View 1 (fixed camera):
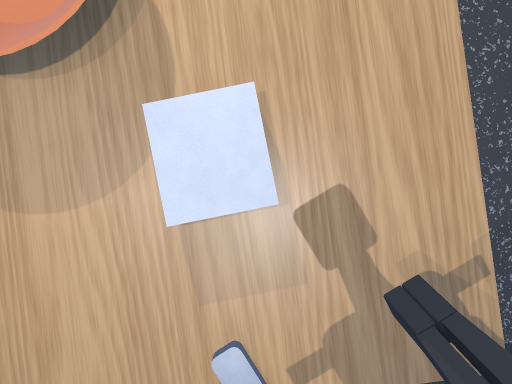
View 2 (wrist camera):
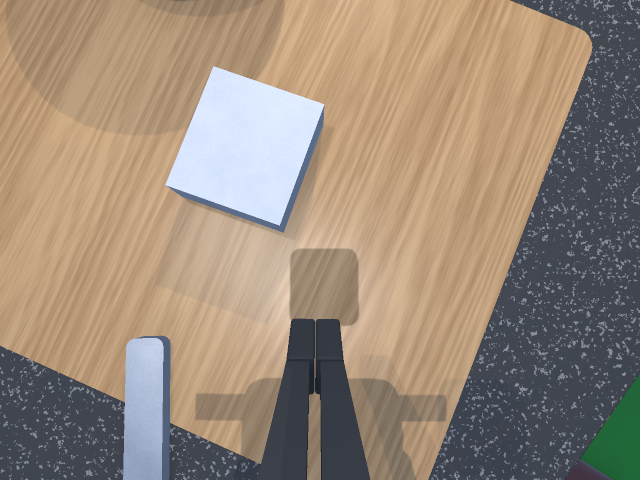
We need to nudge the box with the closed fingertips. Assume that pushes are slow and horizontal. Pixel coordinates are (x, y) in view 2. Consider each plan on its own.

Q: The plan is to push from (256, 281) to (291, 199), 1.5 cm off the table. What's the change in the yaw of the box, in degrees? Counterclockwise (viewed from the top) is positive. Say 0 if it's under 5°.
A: 20

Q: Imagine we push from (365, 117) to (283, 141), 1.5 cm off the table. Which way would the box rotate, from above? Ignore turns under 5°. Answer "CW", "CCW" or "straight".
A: CCW

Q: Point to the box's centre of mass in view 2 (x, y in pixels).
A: (249, 152)

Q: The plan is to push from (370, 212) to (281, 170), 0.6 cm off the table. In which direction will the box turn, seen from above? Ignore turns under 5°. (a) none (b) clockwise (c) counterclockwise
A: a

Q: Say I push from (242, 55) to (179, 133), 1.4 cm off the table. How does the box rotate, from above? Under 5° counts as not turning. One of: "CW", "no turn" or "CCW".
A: CCW

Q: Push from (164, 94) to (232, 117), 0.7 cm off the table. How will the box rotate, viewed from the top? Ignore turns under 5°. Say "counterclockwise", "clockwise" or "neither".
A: clockwise
